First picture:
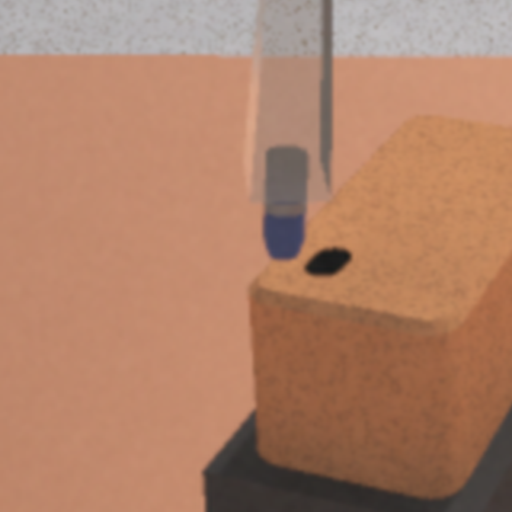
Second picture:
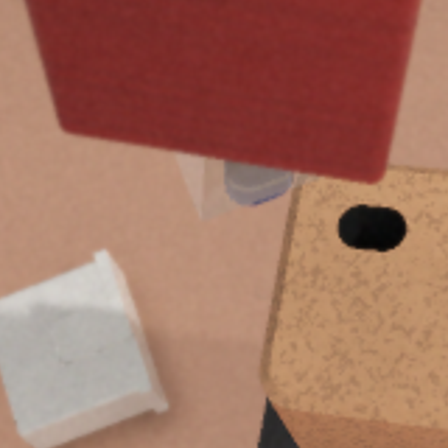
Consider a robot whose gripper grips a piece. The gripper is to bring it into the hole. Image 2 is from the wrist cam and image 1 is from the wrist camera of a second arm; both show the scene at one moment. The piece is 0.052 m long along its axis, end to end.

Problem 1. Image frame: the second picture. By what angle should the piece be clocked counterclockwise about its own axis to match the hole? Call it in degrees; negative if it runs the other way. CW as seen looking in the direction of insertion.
-31
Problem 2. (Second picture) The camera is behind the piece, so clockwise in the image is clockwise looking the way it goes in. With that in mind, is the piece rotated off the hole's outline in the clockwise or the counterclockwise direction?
It's rotated off in the counterclockwise direction.
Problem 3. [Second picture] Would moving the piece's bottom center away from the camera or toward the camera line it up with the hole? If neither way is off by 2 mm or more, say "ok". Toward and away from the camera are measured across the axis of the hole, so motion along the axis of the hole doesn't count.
toward
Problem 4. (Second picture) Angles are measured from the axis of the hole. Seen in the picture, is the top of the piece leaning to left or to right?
right
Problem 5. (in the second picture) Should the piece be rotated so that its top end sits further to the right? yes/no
no
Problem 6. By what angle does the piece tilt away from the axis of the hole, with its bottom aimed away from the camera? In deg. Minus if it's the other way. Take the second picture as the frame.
5
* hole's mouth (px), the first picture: (328, 261)
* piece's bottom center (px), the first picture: (282, 252)
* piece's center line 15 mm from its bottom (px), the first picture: (288, 121)
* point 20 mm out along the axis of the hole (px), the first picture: (321, 107)
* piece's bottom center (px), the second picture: (259, 187)
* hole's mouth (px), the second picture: (371, 228)
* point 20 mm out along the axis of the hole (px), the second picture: (345, 140)
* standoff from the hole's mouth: 6.9 mm
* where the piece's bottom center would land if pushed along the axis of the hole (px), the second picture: (271, 215)
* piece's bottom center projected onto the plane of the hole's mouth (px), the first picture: (285, 306)
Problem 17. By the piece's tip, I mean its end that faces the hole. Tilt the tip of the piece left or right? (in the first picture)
Right
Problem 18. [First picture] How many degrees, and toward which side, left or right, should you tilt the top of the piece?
5 degrees, left
